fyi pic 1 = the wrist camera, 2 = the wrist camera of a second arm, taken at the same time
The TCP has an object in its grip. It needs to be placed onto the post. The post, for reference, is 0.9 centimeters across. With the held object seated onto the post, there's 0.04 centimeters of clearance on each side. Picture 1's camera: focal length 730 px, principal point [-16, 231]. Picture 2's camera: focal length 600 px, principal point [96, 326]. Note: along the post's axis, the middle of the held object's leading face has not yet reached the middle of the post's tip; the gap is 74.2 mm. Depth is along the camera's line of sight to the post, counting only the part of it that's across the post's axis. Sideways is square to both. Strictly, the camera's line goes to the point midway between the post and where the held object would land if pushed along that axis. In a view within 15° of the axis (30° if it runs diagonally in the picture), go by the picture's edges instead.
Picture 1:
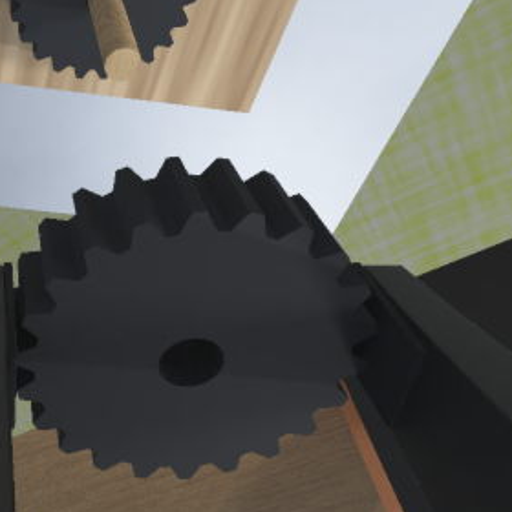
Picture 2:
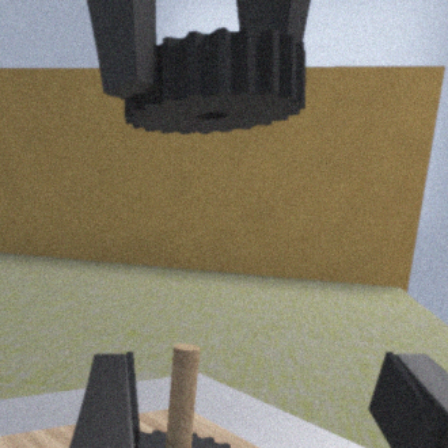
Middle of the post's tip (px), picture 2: [186, 347]
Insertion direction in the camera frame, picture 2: [-0.05, 0.97, 0.22]
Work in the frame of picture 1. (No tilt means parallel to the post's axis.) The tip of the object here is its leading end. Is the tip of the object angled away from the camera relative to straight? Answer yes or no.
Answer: yes
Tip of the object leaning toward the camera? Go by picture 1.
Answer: No
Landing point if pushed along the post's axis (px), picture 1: [112, 80]
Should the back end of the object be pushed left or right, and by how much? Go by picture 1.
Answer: Left, 3°
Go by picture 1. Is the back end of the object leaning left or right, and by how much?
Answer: Right, 3°
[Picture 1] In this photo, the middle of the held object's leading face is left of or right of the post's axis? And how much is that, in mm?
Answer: Left, 3.5 mm
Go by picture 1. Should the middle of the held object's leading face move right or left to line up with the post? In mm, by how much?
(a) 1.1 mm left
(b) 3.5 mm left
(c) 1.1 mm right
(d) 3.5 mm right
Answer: d
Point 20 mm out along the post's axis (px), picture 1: [135, 108]
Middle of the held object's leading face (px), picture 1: [168, 297]
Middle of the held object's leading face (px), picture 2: [212, 116]
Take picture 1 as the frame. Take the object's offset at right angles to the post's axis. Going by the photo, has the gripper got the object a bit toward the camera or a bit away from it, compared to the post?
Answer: A bit away from the camera, 3.3 mm.
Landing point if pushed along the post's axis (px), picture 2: [191, 350]
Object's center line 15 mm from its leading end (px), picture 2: [211, 65]
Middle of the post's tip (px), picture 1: [123, 65]
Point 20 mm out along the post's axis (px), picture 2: [192, 289]
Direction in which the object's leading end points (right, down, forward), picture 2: [0.03, 0.99, 0.11]
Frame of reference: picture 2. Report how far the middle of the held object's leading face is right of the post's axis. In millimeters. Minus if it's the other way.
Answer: 1.7
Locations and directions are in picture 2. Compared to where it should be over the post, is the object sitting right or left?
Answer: right
